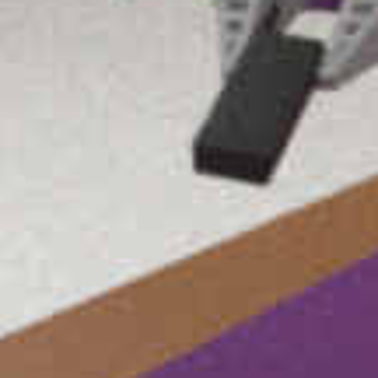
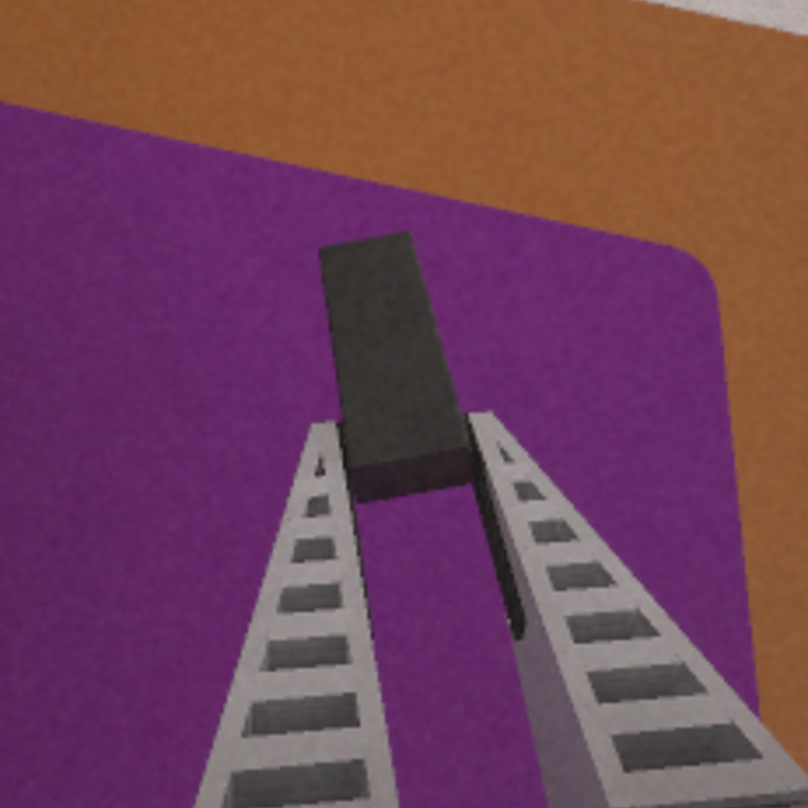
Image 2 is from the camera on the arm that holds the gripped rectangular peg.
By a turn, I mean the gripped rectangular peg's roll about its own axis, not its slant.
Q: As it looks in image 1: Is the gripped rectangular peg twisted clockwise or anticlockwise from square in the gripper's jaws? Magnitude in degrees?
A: 10 degrees clockwise
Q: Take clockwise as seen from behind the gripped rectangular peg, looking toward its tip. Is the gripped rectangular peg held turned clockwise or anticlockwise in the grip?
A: Anticlockwise
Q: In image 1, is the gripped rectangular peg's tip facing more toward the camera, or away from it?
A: Toward
